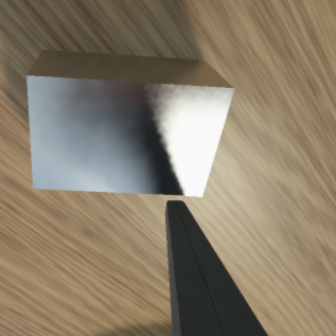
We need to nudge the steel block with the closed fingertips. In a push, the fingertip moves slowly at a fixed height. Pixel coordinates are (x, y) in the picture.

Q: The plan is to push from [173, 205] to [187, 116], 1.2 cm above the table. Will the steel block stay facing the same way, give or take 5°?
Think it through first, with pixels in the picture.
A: In the picture, it goes mostly up.
The center of mass is at [121, 122].
The push's line passes right of the center of mass.
Pushing up, right of the center of mass, turns it counterclockwise.
Answer: No
